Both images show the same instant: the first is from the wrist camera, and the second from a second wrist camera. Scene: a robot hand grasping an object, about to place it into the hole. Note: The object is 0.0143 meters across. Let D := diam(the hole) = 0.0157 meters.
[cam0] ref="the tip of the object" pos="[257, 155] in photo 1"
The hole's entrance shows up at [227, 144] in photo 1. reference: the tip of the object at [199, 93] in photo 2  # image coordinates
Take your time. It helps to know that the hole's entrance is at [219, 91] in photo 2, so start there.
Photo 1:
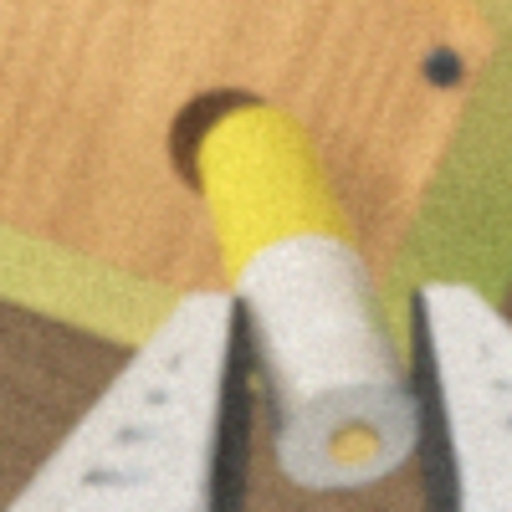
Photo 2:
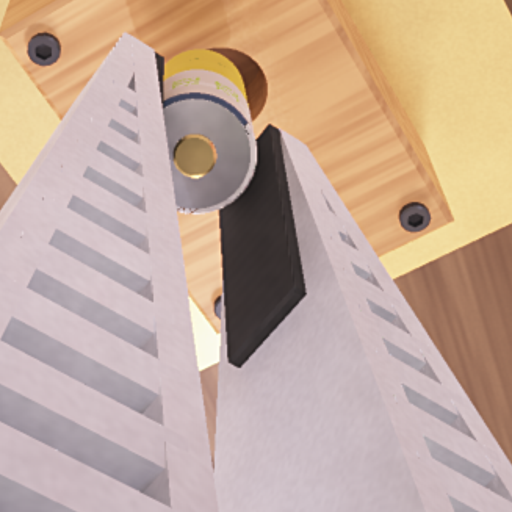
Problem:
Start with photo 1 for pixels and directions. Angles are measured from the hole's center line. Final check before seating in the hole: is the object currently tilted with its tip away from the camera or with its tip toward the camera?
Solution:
It is tilted with its tip 11° toward the camera.
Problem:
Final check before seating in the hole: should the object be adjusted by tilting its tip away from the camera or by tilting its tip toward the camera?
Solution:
It should be adjusted by tilting its tip 11° away from the camera.
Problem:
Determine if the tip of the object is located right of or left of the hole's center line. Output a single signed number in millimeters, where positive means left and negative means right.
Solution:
-4.0
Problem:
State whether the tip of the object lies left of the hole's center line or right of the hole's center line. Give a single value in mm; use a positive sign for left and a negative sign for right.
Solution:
-4.0
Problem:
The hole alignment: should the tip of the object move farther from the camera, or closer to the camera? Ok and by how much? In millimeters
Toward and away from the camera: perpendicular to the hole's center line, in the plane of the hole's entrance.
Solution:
1.0 mm farther
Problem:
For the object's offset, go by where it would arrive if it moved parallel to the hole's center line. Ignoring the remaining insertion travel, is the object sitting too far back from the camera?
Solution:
No.
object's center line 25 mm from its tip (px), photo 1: [297, 277]
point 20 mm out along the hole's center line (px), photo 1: [216, 199]
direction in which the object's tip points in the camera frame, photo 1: [-0.22, -0.59, 0.78]
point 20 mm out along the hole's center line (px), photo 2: [224, 150]
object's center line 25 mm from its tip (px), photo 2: [197, 119]
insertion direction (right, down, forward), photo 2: [0.00, -0.45, 0.89]
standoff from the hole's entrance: 5.4 mm
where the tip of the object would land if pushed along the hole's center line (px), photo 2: [198, 79]
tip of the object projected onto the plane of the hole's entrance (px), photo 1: [258, 142]
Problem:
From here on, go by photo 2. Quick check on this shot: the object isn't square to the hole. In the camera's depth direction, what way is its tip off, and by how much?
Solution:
Away from the camera, 18°
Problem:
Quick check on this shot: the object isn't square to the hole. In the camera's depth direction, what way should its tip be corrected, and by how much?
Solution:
Toward the camera, 18°
